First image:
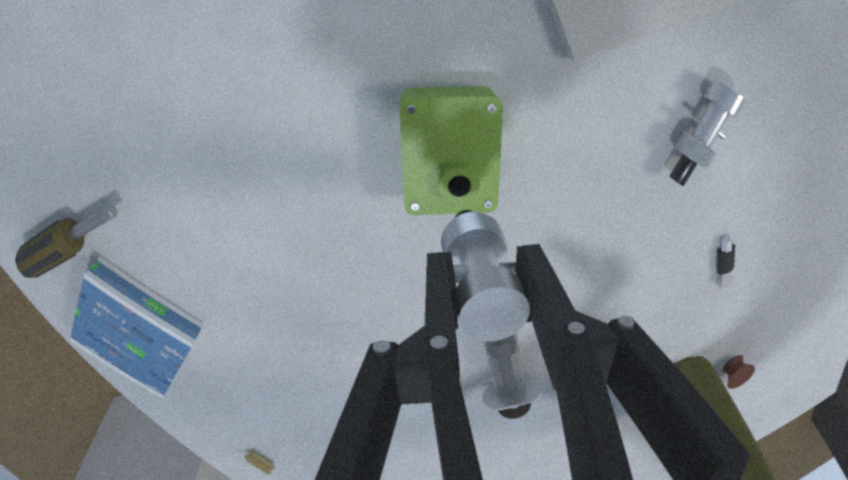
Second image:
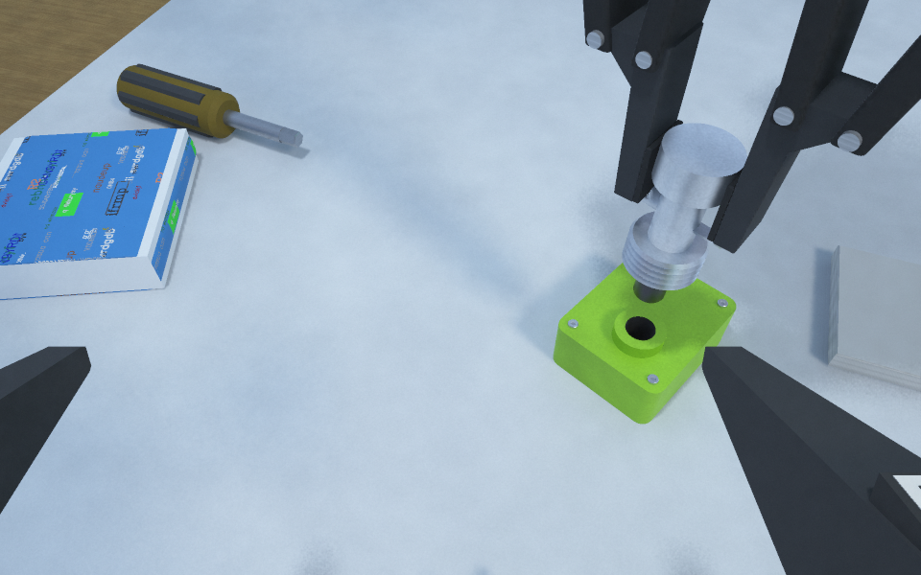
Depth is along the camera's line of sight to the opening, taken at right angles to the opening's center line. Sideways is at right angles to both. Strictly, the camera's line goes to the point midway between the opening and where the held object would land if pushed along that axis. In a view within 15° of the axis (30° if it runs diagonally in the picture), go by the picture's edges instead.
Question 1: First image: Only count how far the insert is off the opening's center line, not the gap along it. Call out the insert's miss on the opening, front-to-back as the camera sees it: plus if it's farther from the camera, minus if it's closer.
+4.4 mm
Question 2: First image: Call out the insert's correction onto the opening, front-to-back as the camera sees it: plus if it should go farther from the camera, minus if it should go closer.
-4.4 mm
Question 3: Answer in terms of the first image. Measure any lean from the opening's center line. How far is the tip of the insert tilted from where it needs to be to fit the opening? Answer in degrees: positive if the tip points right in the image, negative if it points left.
-2°
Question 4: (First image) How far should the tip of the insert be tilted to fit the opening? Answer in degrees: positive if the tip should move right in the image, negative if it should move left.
+2°
